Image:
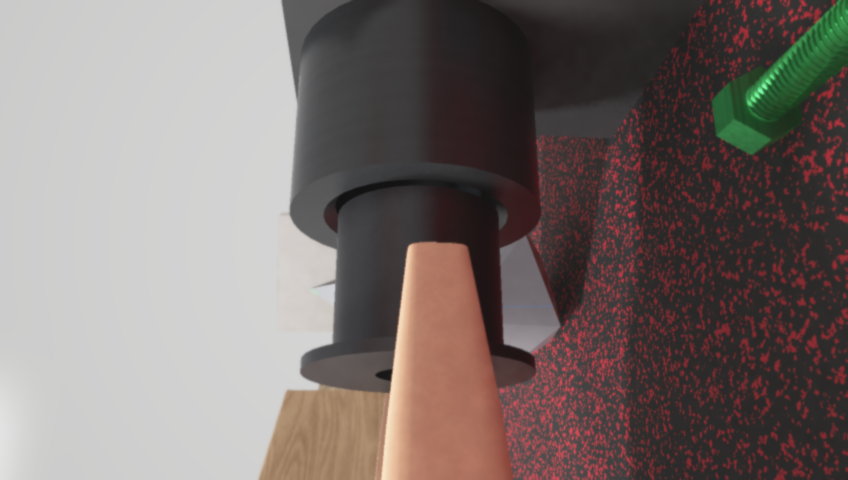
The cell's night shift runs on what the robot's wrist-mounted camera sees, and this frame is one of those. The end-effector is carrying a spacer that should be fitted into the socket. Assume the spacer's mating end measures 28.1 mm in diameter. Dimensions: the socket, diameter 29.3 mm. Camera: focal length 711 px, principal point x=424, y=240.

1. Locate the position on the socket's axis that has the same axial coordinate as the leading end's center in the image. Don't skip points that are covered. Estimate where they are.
x=415, y=228

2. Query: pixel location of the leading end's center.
x=418, y=219

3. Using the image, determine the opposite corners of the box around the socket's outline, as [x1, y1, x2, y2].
[335, 184, 496, 247]

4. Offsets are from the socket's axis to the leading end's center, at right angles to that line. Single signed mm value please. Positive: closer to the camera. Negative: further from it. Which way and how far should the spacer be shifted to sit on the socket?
-3.9

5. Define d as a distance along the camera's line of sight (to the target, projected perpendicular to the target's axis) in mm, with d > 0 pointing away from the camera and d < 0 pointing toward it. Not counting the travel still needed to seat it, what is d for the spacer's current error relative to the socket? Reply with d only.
-3.9

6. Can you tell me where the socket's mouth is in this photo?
x=415, y=219

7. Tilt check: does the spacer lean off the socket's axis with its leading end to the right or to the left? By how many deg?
0°

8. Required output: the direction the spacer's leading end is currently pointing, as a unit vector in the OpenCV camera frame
[0.00, -0.93, 0.36]

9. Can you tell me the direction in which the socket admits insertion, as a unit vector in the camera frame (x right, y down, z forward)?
[0.00, -0.93, 0.36]
